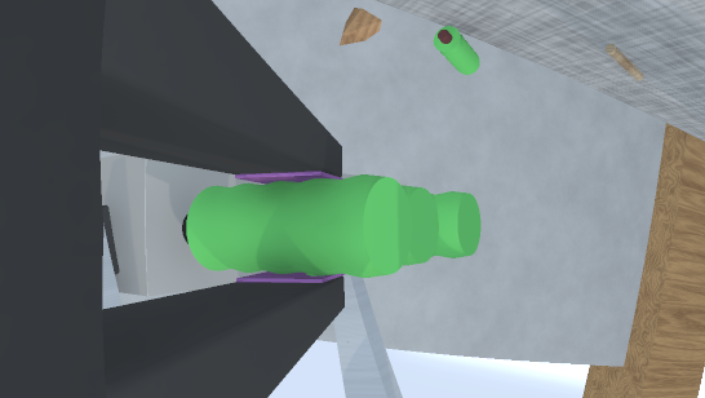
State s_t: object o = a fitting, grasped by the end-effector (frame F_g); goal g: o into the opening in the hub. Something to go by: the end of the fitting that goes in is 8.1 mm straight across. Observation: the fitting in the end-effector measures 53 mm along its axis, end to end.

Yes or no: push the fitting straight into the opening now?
Yes. It's lined up and straight, so guide it straight in.

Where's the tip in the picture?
[196, 228]

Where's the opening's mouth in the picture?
[195, 228]

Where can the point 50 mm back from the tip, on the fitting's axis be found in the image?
[375, 226]

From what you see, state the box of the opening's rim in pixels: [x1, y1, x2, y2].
[182, 210, 209, 247]

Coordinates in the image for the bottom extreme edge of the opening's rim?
[196, 247]

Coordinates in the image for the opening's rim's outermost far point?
[209, 228]

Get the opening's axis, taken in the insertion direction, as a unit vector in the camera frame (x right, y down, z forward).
[-0.94, 0.02, 0.34]

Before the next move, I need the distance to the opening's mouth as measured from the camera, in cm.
13.6 cm

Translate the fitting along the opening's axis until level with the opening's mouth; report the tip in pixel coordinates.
[195, 228]
